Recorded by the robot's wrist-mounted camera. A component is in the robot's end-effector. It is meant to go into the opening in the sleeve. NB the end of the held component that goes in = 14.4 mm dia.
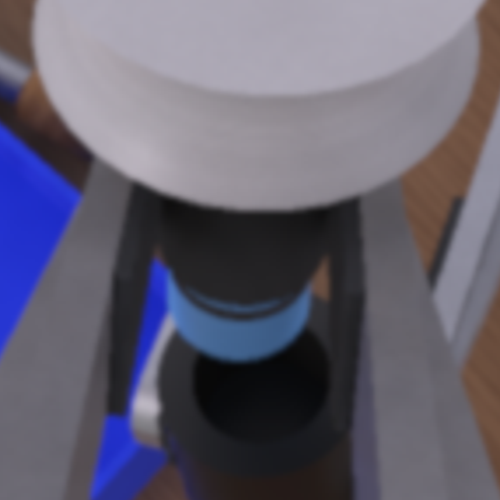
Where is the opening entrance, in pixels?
(261, 376)
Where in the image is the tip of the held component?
(238, 300)
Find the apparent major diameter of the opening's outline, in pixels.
141 px
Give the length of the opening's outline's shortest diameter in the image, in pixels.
129 px
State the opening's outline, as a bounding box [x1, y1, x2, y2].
[191, 313, 331, 442]
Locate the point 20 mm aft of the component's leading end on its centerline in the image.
(246, 187)
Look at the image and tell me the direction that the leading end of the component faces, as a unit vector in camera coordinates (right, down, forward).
[-0.08, 0.62, 0.78]
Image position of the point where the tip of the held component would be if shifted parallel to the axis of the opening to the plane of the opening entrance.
(246, 339)
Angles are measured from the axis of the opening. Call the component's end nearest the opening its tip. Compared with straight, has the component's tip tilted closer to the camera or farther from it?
Closer to the camera.
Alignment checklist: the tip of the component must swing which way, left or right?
right
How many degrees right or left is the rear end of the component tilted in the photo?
8° right.
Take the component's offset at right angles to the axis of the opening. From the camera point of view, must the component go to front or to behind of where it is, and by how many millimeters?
To front, 4.5 mm
